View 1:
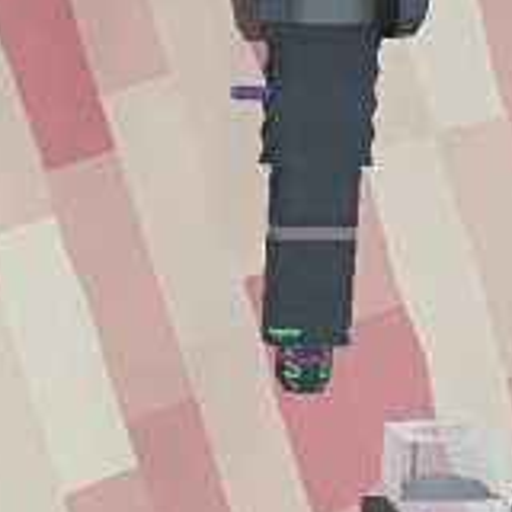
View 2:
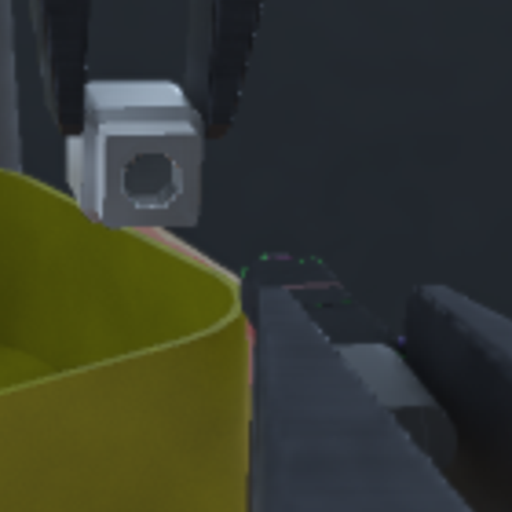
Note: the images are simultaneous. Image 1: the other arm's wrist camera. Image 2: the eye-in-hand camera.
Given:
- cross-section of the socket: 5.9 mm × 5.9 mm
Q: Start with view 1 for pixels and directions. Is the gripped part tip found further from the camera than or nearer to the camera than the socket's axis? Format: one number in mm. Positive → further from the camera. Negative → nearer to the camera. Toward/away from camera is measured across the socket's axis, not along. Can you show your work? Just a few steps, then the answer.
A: View 1: tip at (302, 390), socket at (442, 430)
View 2: tip at (274, 274), socket at (151, 181)
Let g be the gap along the axis, d the offset away from view 1's camera, and s the offset to the right in view 1
s ≈ -14.9 mm
In view 1 it looks 3.9 mm out along the axis: 0.98 g + 0.2 d + 0.01 s = 3.9
In view 2 it looks 5.8 mm across the axis (right is positive): -0.71 d - 0.71 s = 5.8
Solving: g = 2.8 mm, d = 6.7 mm
Answer: 6.7
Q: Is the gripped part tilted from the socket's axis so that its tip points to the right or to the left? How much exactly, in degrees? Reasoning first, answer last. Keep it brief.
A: Tip at (302, 390)
30 mm back along its center line: (318, 109)
If it were straight, that would be at (309, 108)
The difference has a component of 9.7 px to the right
At about 9.64 px/mm, that's 9.7 / 9.64 = 1.0 mm
Its back end leans asin(1.0 / 30) = 2° that way, so its tip points to the left
Answer: 2° left
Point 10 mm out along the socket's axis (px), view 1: (446, 335)
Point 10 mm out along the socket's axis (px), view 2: (165, 203)
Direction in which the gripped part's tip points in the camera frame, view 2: [0.07, -0.25, 0.97]
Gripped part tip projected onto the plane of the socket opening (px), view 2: (269, 267)
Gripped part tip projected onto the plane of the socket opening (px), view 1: (301, 415)
